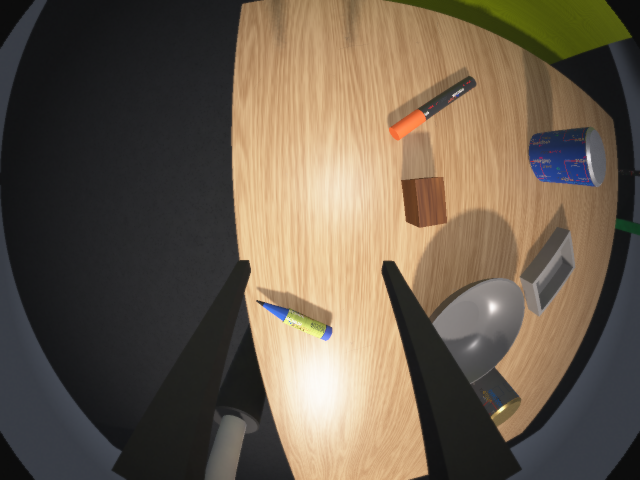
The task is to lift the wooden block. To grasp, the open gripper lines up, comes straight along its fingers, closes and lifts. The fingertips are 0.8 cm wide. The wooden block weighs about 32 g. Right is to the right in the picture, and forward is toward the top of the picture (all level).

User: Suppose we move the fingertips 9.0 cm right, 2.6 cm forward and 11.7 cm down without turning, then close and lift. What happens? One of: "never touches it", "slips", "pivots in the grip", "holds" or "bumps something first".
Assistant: bumps something first
